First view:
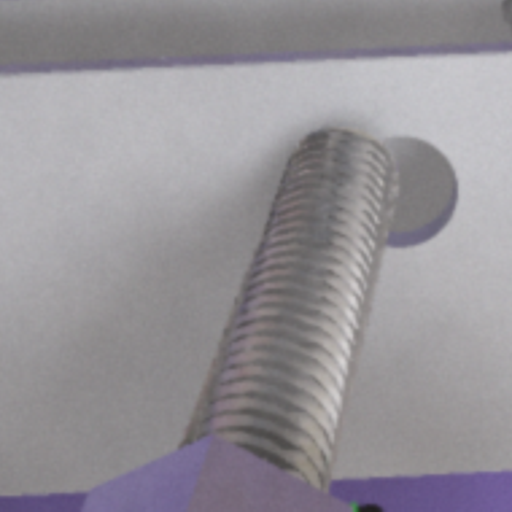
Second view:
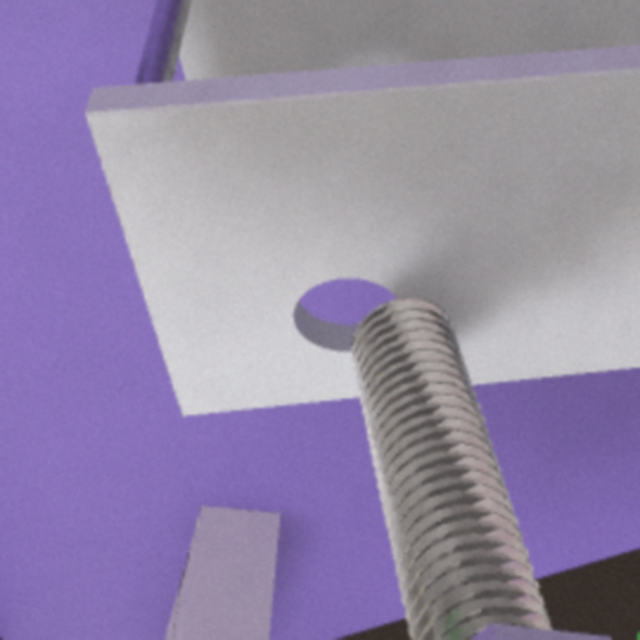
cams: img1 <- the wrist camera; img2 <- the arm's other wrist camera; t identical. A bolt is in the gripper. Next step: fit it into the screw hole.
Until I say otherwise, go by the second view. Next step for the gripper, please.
Swing the bolt's back end 8.9 degrees to the left and 12.5 degrees further from the camera, pivoting on its tip. Move the bolt 8.1 mm to the left and 2.8 mm nearer to the camera. Then slide it straight in.
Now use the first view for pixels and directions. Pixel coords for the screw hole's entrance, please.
(400, 192)
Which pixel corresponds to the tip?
(344, 172)
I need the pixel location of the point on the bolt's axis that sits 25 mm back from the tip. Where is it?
(312, 278)
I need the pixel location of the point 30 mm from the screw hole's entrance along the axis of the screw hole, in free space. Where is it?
(413, 279)
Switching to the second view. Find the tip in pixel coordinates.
(401, 338)
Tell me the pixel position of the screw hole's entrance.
(348, 315)
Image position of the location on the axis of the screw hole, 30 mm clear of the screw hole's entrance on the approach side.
(339, 481)
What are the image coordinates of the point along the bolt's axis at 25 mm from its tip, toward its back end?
(430, 444)
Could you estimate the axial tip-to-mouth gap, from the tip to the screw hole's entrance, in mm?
2.1
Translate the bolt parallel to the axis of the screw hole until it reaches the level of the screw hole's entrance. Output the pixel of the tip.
(401, 328)
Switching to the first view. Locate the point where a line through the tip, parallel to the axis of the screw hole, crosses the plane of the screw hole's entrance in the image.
(344, 167)
